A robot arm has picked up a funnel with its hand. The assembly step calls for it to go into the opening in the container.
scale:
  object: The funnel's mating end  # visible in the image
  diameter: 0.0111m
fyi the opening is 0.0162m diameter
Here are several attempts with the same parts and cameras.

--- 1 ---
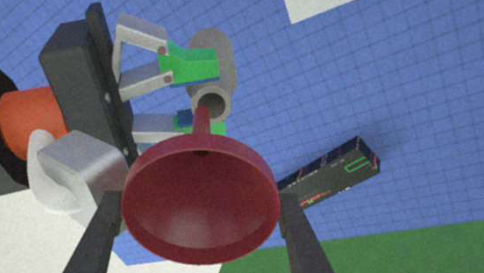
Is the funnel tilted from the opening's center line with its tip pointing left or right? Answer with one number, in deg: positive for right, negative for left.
0.0

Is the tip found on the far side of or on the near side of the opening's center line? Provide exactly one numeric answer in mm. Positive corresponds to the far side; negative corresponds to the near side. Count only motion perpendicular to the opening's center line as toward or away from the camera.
4.0

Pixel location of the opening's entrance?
(211, 106)

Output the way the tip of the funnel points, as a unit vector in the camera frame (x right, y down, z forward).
[0.01, -0.68, 0.73]

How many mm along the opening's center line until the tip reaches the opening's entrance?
0.2 mm

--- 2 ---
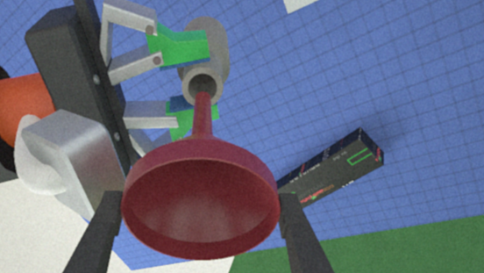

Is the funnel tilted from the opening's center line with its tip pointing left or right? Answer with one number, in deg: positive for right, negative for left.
-0.5

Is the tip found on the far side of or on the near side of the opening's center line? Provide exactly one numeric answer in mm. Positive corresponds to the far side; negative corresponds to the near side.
4.7

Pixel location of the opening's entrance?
(202, 88)

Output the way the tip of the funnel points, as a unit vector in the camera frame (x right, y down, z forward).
[0.02, -0.76, 0.65]

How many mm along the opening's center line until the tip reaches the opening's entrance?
3.5 mm

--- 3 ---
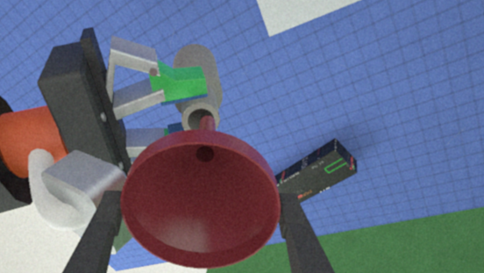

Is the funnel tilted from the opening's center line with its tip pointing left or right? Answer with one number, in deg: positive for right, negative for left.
5.8

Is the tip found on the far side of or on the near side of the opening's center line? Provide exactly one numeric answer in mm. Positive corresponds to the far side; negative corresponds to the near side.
-2.4

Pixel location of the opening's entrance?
(200, 120)

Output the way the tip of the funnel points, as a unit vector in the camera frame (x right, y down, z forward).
[0.06, -0.62, 0.78]

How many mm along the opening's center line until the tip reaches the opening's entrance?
7.6 mm

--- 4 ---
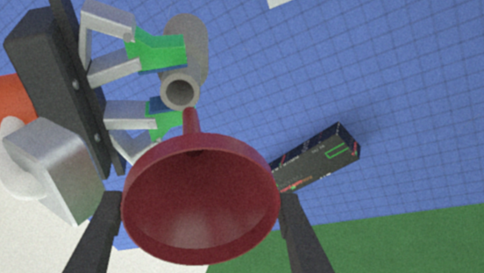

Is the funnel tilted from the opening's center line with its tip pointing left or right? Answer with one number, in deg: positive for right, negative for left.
-4.6

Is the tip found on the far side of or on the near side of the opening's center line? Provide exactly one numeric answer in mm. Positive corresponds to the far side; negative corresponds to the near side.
8.0

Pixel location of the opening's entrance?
(180, 93)

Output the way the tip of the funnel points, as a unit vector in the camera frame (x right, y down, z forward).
[-0.07, -0.67, 0.73]

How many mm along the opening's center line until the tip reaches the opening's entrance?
7.8 mm

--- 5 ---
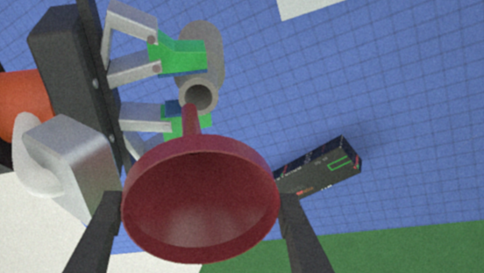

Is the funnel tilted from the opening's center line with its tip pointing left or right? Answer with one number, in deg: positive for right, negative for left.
-5.2

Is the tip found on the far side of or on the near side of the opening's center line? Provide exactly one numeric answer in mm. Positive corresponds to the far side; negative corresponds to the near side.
4.5

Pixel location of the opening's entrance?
(198, 97)

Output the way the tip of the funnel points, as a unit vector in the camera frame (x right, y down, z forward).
[-0.08, -0.70, 0.71]

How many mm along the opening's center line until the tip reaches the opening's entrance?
6.6 mm

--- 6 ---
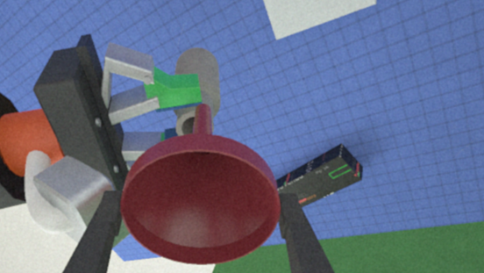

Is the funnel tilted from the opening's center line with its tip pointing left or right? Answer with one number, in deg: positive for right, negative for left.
0.6

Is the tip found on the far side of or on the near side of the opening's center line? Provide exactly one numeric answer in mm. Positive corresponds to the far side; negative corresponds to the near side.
-15.2

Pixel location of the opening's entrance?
(194, 128)

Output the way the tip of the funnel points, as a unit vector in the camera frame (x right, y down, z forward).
[0.02, -0.69, 0.72]

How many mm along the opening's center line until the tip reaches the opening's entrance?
5.5 mm
